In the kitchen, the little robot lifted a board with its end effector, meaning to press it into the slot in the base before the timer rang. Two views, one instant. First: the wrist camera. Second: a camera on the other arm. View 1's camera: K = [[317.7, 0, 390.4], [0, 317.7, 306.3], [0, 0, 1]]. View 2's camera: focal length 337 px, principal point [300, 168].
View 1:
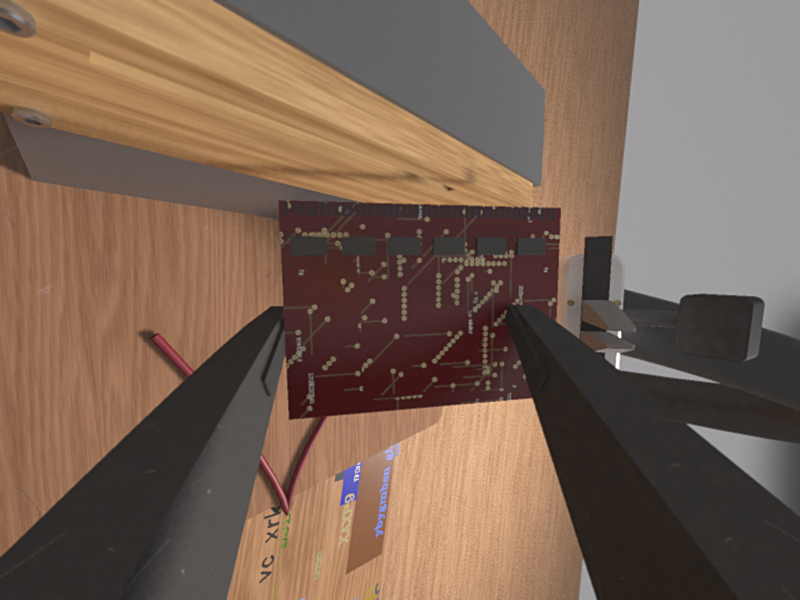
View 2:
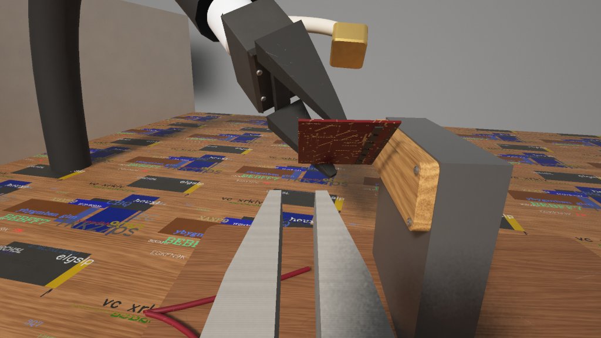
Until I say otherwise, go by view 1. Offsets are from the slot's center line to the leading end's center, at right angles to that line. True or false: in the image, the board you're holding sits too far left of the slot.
False
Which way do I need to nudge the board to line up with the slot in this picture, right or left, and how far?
Left, 23.4 mm
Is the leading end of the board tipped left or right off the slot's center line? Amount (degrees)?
Left, 1 degree
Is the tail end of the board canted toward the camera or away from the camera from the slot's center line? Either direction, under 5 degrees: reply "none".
none
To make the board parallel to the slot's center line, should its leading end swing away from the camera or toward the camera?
Away
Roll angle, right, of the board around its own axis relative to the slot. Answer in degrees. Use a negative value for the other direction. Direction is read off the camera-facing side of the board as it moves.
-34
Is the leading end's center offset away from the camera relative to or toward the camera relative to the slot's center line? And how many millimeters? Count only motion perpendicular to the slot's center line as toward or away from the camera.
Away, 19.3 mm
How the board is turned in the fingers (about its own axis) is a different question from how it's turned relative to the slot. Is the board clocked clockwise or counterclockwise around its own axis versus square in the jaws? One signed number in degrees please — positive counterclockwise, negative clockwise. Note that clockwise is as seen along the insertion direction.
-9
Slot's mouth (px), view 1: [344, 150]
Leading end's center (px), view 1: [430, 204]
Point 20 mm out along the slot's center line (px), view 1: [344, 233]
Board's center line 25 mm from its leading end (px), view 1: [430, 286]
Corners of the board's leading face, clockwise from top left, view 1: [286, 200], [555, 207], [551, 208], [287, 201]
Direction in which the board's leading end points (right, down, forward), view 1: [-0.01, -0.99, -0.10]
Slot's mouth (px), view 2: [386, 141]
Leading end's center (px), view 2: [384, 146]
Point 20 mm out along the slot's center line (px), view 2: [362, 140]
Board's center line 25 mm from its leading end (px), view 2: [350, 145]
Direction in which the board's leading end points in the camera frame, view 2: [1.00, 0.02, 0.00]
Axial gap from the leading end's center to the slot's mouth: 8.0 mm
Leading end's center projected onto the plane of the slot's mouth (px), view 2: [394, 146]
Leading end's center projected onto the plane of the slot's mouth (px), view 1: [430, 178]
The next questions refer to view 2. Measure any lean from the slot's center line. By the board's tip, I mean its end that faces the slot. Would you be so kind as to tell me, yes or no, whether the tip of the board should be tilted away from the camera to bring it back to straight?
No
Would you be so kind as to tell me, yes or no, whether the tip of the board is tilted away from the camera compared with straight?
Yes
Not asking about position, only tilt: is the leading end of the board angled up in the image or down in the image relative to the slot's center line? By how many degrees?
Up, 1 degree
